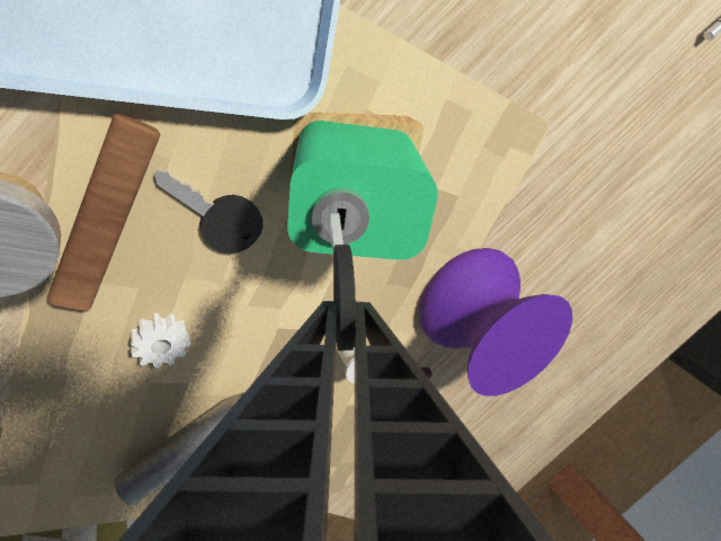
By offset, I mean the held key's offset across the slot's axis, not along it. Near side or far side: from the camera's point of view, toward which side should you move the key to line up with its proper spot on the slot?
Far side

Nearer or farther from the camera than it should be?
nearer

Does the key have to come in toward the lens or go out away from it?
out

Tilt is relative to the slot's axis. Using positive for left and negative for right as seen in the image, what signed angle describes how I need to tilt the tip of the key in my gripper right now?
-2.6°

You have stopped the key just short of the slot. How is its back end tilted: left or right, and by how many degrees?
Right, 2.6°

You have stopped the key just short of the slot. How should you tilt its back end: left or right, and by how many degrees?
Left, 2.6°

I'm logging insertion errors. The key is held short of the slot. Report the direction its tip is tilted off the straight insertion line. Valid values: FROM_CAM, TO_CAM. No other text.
TO_CAM

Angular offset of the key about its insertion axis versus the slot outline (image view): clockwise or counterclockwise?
counterclockwise

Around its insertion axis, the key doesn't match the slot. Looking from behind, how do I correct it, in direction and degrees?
Clockwise by 5.6°

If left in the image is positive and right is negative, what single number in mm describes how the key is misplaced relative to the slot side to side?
+2.3 mm

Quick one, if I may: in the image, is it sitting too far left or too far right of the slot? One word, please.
left
